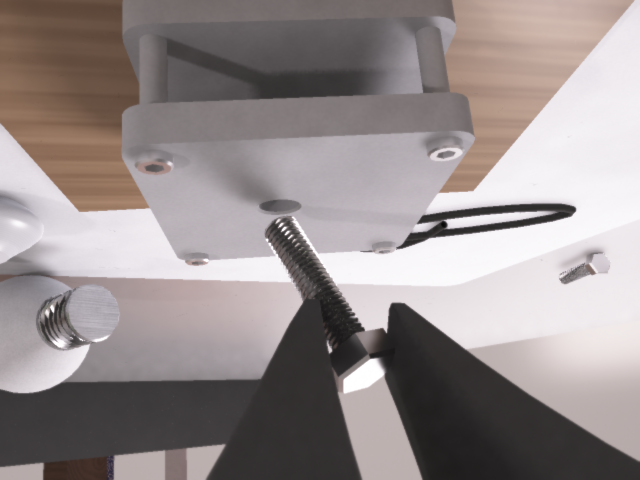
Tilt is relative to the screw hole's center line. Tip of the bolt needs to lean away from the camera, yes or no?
No

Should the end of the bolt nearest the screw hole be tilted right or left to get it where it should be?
right

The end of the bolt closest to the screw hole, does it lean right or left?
It leans left.
